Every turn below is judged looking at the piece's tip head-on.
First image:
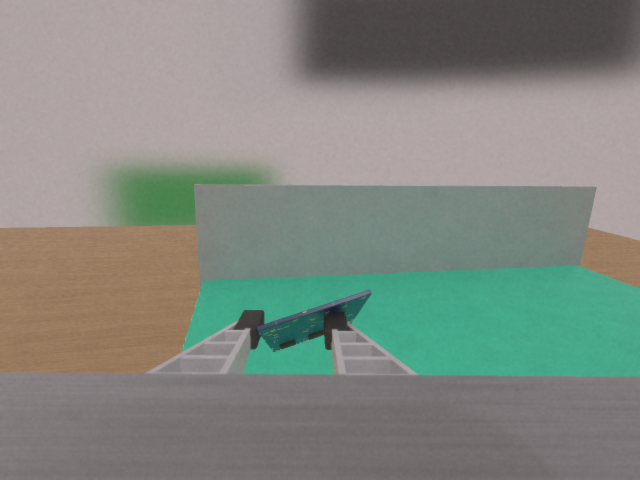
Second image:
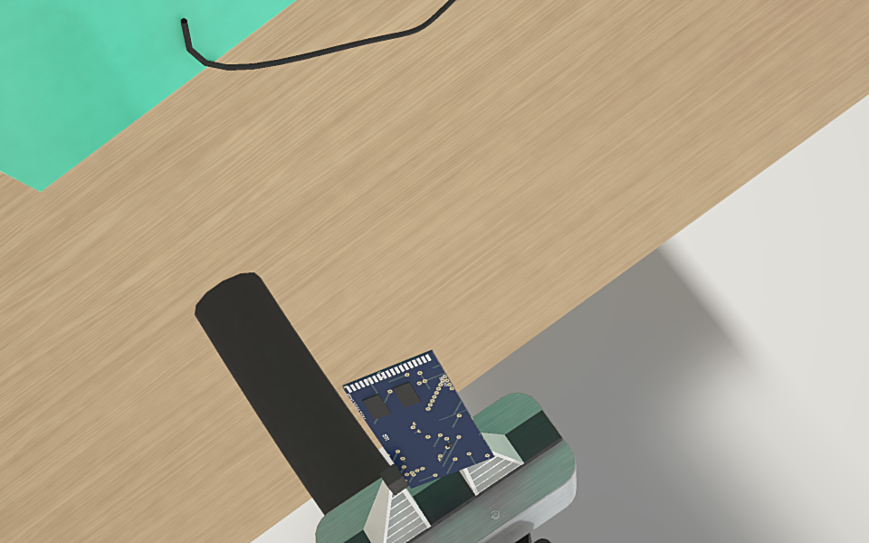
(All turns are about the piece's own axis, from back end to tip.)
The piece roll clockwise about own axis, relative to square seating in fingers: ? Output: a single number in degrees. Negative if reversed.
+19

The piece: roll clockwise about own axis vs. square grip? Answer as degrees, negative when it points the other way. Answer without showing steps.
+19

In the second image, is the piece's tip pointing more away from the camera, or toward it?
Toward
